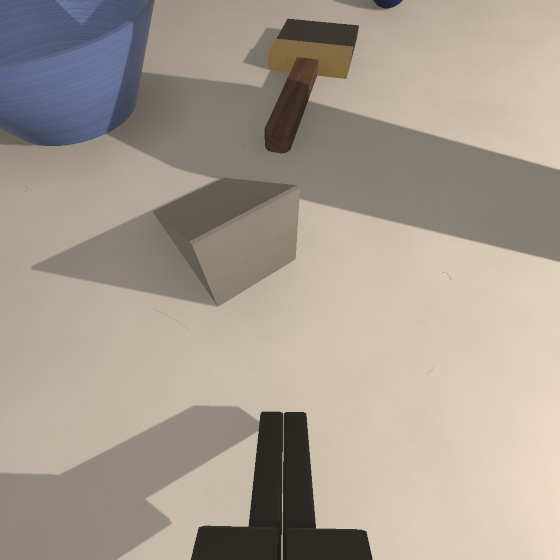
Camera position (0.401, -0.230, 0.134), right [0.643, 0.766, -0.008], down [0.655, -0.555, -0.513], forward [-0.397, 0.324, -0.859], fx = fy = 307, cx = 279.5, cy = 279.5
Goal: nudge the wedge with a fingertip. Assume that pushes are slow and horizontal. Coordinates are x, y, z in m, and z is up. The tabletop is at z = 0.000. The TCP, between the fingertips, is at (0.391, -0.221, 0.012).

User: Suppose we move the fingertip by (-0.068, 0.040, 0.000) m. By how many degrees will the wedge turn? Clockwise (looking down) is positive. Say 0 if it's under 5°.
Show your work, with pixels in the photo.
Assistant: The push goes from (283, 419) to (256, 248).
In the photo, it goes mostly up.
The center of mass is at (226, 228). Projected to the push's height, it's at (228, 234).
The push's line passes right of the center of mass.
Pushing up, right of the center of mass, turns it counterclockwise.
Answer: -6

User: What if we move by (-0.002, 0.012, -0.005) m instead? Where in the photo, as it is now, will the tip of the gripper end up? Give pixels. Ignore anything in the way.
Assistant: (303, 394)

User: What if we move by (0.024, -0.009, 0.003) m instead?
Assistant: (309, 502)
